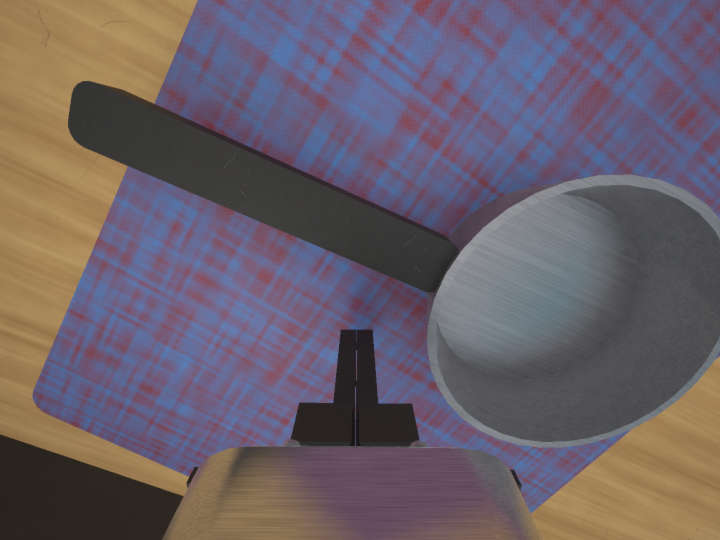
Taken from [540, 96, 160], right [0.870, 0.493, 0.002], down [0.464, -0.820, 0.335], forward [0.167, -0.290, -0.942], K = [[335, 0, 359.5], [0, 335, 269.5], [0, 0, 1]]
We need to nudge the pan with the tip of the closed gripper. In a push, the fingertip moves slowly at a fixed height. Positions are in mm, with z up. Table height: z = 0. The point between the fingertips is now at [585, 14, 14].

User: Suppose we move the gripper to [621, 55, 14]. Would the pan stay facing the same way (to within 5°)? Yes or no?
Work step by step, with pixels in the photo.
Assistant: The push goes from [356, 346] to [462, 314].
In the photo, it goes mostly right.
The center of mass is at [522, 294].
The push's line passes through the center of mass.
Pushing right, through the center of mass, slides it with almost no turn.
Answer: Yes

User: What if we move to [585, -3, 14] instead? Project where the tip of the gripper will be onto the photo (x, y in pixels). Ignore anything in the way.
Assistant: [340, 371]
